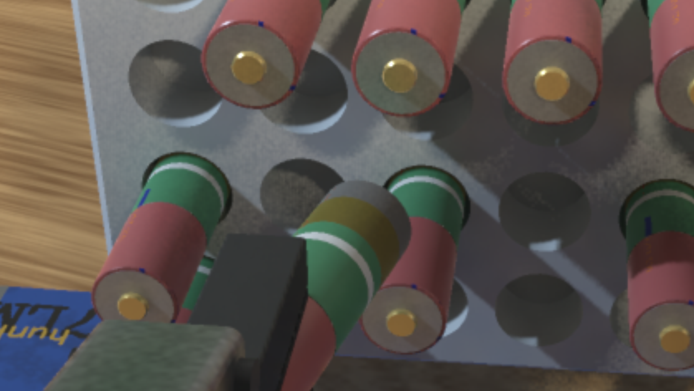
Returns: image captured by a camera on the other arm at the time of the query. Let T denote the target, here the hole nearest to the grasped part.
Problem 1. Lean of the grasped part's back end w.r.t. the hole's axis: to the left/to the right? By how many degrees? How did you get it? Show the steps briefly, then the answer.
Tip at (367, 221)
20 mm back along its center line: (314, 291)
If it were straight, that would be at (347, 298)
The difference has a component of 33.9 px to the left
At about 7.34 px/mm, that's 33.9 / 7.34 = 4.6 mm
Its back end leans asin(4.6 / 20) = 13° that way, so its tip points to the right
So: left, 13°
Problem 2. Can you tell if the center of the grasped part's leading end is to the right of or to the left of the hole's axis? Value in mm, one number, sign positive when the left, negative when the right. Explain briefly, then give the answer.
Tip at (367, 221), hole at (424, 97)
Gap along the axis ≈ 41.7 mm
Pushed straight in, it lands at (399, 95)
Its miss has a component of 25.3 px to the left
Scale that way ≈ 5.81 px/mm
Offset = 25.3 / 5.81 = 4.4 mm
So: 4.4
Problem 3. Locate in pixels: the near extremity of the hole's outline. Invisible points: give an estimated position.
(435, 54)
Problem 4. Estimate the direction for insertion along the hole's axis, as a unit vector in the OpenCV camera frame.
[0.07, -0.55, 0.83]
